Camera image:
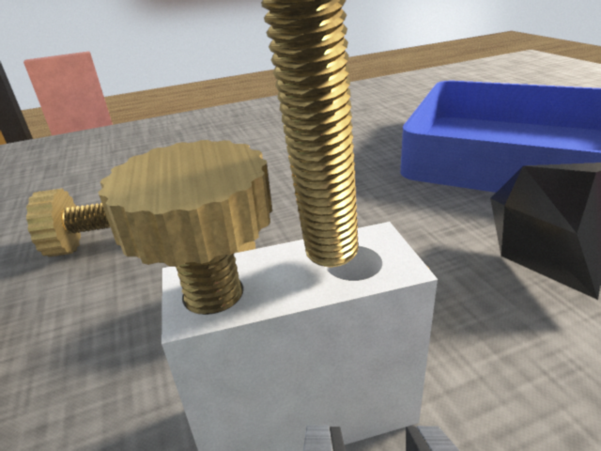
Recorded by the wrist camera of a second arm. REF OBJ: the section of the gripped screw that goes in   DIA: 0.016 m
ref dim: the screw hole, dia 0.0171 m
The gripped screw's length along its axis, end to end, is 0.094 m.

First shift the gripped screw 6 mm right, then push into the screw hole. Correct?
No. Tilt the gripped screw's top 3 degrees right and 11 degrees to the far side, pivoting on its bottom. Then make that move, and guide it straight in.
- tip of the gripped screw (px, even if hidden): (331, 248)
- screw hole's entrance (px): (353, 262)
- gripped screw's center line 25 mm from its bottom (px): (323, 179)
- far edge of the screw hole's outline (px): (352, 245)
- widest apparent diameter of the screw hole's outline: 58 px
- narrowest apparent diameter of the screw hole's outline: 35 px
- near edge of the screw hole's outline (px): (354, 280)
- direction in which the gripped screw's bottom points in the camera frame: [0.13, 0.72, 0.68]
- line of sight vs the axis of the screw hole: 52 degrees
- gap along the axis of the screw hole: 5 mm
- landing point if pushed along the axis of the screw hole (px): (332, 262)
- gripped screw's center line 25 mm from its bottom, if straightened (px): (328, 170)
